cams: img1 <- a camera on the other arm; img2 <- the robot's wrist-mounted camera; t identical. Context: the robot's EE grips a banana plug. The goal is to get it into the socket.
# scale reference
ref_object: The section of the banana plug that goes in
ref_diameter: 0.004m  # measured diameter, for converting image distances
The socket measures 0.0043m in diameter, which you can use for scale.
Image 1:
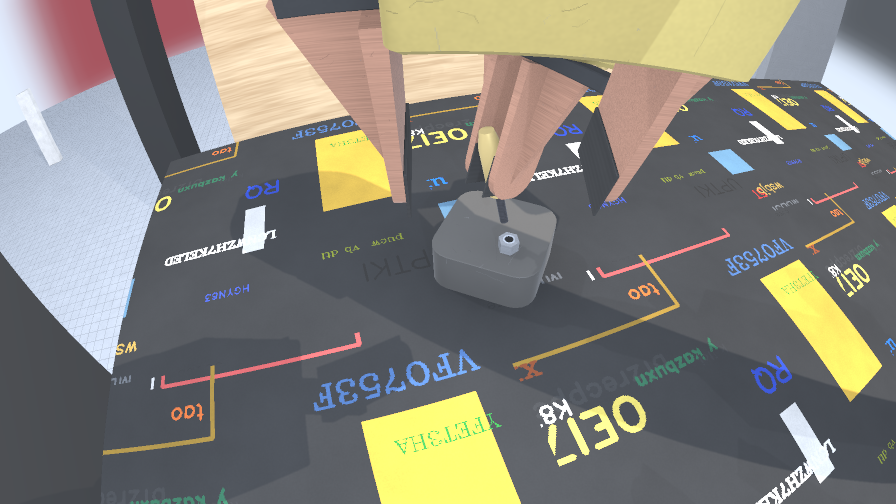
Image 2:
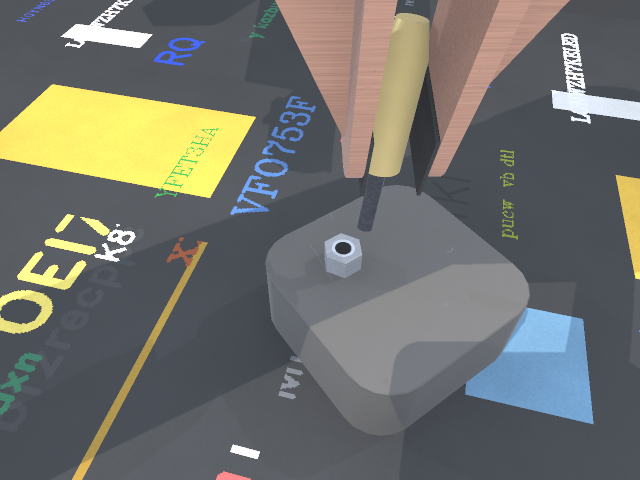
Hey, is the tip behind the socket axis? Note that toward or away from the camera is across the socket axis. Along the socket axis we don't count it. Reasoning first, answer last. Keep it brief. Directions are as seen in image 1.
Image 1: tip at (504,221), socket at (509,239)
Image 2: tip at (364,228), socket at (343,248)
Let g be the gap along the axis, d the offset away from image 1's camera, and s the offset to the right in image 1
s ≈ -3.1 mm
In image 1 it looks 8.0 mm out along the axis: 0.72 g + 0.69 d + 0.01 s = 8.0
In image 2 it looks 5.2 mm out along the axis: 0.66 g - 0.45 d - 0.61 s = 5.2
Solving: g = 7.6 mm, d = 3.7 mm
=> yes
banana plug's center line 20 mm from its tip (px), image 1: (498,188)
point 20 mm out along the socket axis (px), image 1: (512,207)
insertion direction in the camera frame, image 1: [0.02, 0.70, 0.72]
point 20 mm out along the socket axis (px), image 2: (347,190)
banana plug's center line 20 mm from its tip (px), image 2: (380,157)
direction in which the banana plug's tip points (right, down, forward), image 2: [-0.13, 0.78, 0.62]
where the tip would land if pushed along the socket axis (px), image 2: (362,248)
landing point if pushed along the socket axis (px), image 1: (503,233)
